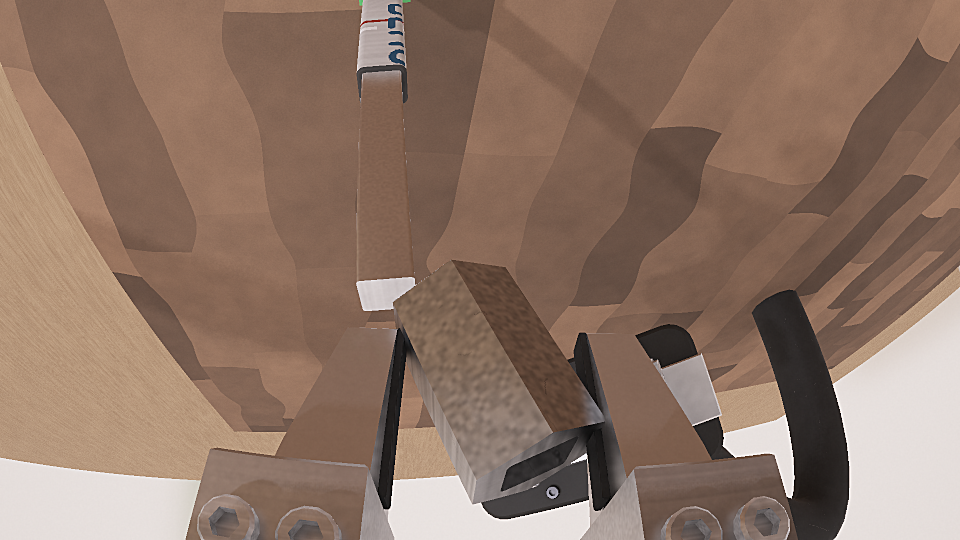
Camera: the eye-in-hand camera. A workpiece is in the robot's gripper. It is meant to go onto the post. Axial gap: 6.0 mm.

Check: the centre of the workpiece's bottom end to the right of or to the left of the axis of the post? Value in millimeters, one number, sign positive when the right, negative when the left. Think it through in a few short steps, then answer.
Leading end at (449, 304), post at (387, 294)
Gap along the axis ≈ 6.0 mm
Pushed straight on, it lands at (445, 272)
Its miss has a component of 59.7 px to the right
Scale that way ≈ 6.12 px/mm
Offset = 59.7 / 6.12 = 9.8 mm
Answer: 9.8
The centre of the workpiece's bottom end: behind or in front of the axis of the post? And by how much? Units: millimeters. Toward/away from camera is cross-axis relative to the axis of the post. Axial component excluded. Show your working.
Leading end at (449, 304), post at (387, 294)
Gap along the axis ≈ 6.0 mm
Pushed straight on, it lands at (445, 272)
Its miss has a component of 17.5 px toward the viewer
Scale that way ≈ 3.37 px/mm
Offset = 17.5 / 3.37 = 5.2 mm
Answer: In front, 5.2 mm
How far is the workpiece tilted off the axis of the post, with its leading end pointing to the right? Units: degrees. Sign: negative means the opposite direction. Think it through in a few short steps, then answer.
Leading end at (449, 304)
20 mm back along its center line: (509, 412)
If it were straight, that would be at (465, 430)
The difference has a component of 43.1 px to the right
At about 7.44 px/mm, that's 43.1 / 7.44 = 5.8 mm
Its tail end leans asin(5.8 / 20) = 17° that way, so its leading end points to the left
Answer: -17
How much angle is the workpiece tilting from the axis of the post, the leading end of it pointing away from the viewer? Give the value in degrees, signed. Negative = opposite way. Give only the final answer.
8
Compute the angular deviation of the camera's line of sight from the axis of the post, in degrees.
58 degrees
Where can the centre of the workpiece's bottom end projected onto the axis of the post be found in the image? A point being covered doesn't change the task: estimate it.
(389, 326)
